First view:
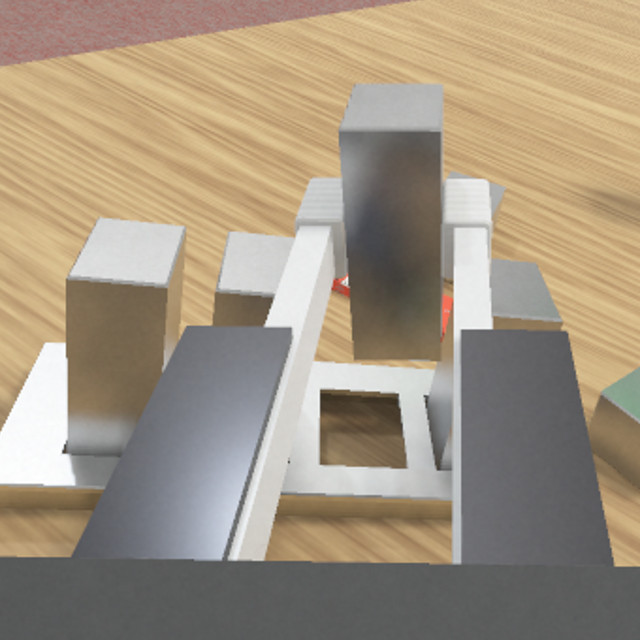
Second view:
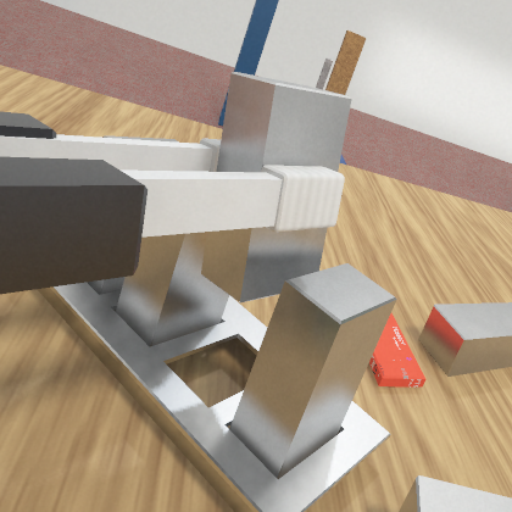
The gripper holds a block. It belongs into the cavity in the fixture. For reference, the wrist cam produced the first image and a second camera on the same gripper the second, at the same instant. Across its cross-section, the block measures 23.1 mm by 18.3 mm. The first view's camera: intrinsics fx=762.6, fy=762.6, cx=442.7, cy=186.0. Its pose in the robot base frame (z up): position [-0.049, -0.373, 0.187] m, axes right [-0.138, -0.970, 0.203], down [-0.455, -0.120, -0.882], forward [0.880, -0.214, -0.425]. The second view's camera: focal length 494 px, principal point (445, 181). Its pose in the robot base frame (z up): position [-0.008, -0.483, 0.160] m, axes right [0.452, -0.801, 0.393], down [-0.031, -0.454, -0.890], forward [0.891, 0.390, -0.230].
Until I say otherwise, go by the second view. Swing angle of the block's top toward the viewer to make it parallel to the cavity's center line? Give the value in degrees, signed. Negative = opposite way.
7
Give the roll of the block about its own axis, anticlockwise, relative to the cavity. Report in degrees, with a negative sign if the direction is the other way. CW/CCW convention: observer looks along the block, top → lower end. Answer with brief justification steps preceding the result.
Across its lower end, its midline runs from (221, 289) to (294, 275)
Matched to the cavity, that would run from (225, 291) to (290, 273)
So it's rolled about 9° clockwise
Answer: -9
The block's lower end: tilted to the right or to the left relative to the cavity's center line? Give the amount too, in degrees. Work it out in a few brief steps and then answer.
Lower end at (260, 281)
50 mm back along its center line: (291, 97)
If it were straight, that would be at (322, 110)
The difference has a component of 34.1 px to the left
At about 4.21 px/mm, that's 34.1 / 4.21 = 8.1 mm
Its top leans asin(8.1 / 50) = 9° that way, so its lower end points to the right
Answer: 9° right
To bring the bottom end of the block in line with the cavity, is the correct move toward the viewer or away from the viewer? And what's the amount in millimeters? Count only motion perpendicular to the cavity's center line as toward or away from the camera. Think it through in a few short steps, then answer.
The second view: lower end at (260, 281), cavity at (225, 366)
The first view: lower end at (401, 327), cavity at (361, 426)
Let g be the gap along the axis, d the offset away from the second view's camera, and s the offset to the right in the second view
s ≈ 1.1 mm
In the second view it looks 22.1 mm out along the axis: 0.77 g + 0.64 d = 22.1
In the first view it looks 4.0 mm across the axis (right is positive): -0.78 d + 0.63 s = 4.0
Solving: g = 32.2 mm, d = -4.2 mm
Answer: 4.2 mm away
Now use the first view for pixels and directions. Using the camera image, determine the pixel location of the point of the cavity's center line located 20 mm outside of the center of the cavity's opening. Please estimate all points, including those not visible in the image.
(375, 362)
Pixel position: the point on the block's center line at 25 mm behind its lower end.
(398, 231)
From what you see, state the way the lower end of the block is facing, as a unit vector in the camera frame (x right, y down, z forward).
[0.00, 0.88, 0.47]
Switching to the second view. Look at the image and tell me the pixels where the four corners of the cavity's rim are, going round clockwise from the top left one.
(163, 361), (238, 333), (281, 371), (208, 407)
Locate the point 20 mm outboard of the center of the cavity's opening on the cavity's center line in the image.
(245, 309)
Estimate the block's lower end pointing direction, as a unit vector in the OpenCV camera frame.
[-0.22, 0.96, 0.16]
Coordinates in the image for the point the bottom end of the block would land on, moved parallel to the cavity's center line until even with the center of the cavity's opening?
(225, 377)
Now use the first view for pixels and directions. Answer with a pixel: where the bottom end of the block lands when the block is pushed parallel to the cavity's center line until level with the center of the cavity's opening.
(377, 435)
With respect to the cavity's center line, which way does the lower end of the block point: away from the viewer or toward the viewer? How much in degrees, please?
3° away
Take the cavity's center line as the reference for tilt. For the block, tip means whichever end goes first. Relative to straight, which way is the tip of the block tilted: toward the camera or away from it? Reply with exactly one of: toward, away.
away
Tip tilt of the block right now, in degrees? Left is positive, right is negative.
-11°
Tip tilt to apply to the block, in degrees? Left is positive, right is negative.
+11°
